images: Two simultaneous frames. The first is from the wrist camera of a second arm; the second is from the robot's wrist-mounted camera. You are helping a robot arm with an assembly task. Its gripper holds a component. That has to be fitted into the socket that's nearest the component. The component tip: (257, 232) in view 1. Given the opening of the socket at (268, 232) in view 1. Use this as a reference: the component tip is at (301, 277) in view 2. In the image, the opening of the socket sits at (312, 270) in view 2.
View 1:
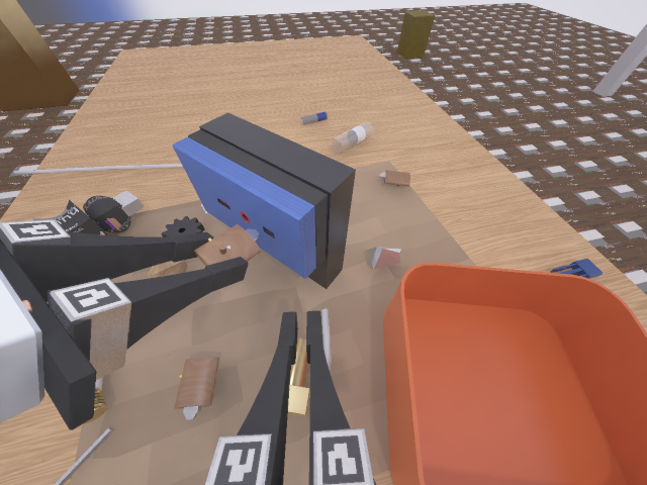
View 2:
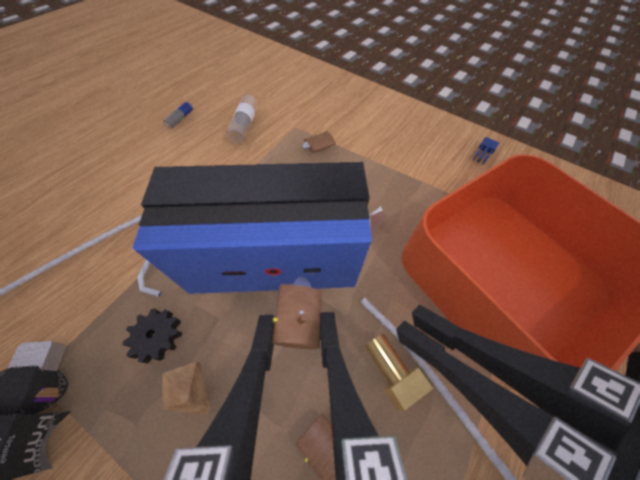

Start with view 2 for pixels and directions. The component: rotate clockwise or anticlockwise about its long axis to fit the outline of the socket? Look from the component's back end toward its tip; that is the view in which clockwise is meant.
anticlockwise
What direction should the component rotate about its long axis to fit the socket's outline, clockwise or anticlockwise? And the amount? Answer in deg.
anticlockwise, 19 deg
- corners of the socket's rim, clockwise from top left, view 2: (303, 268), (321, 267), (321, 272), (303, 272)
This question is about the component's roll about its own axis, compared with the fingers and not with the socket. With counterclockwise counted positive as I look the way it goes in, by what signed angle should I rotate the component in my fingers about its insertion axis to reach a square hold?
19°
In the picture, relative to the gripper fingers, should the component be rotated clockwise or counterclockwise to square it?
It should be rotated counterclockwise.
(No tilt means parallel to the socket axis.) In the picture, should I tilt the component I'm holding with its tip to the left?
Yes
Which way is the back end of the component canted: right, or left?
It's canted left.
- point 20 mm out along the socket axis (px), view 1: (249, 249)
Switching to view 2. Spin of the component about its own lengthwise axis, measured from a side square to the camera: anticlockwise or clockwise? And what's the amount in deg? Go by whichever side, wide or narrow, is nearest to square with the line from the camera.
Hard to tell from this view: probably between 21 deg clockwise and 7 deg anticlockwise. A closer look or another angle would help.
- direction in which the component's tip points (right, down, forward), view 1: [0.66, -0.55, 0.52]
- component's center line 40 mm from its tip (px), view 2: (296, 341)
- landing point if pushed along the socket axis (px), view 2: (301, 270)
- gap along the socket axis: 5.0 mm
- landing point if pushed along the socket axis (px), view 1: (262, 228)
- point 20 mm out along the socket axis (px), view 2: (313, 299)
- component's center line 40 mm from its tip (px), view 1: (210, 263)
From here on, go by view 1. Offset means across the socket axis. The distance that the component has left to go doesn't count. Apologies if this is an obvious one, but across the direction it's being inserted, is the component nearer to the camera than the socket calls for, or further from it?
further
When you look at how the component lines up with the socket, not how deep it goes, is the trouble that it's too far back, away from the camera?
Yes
